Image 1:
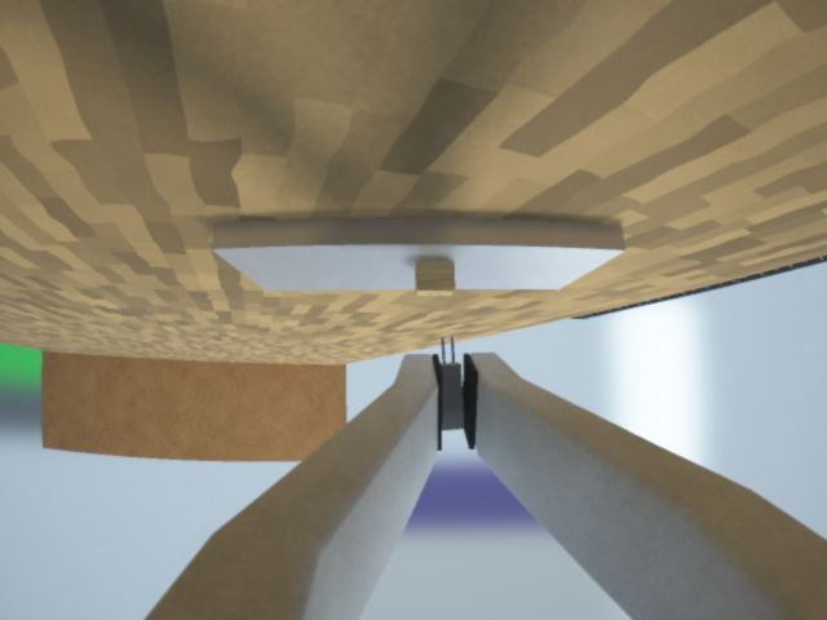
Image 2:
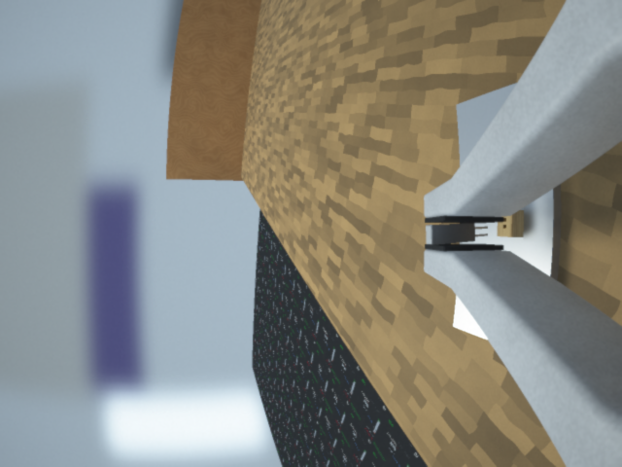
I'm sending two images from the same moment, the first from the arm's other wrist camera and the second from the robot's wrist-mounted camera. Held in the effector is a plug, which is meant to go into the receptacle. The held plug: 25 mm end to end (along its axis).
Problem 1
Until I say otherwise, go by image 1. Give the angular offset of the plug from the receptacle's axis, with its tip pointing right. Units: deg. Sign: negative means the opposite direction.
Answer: -2.2
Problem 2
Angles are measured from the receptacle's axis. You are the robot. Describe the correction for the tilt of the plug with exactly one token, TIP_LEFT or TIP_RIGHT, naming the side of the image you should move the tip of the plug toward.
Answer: TIP_RIGHT
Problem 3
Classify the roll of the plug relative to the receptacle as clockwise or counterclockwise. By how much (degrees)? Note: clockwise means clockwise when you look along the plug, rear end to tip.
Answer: Unclear from this view: somewhere between 5.0° clockwise and 30.0° counterclockwise. I'd look again from closer, or from another side.
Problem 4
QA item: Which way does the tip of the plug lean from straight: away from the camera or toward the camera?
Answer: The tip leans 8.6° toward the camera.
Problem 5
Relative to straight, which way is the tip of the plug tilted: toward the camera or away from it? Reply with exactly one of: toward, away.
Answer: toward
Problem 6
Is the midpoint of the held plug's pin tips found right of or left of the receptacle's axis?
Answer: right
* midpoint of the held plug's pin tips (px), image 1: [447, 336]
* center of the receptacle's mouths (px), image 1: [434, 293]
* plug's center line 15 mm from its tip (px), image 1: [450, 392]
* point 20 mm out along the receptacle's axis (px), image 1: [436, 367]
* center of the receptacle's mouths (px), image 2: [504, 223]
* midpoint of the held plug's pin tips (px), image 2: [487, 231]
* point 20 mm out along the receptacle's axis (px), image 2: [471, 221]
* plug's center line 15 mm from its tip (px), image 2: [454, 233]
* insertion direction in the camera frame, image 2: [0.94, 0.00, 0.34]
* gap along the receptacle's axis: 12 mm
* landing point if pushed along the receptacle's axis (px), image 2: [506, 231]
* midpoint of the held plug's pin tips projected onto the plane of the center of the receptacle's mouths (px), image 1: [445, 292]
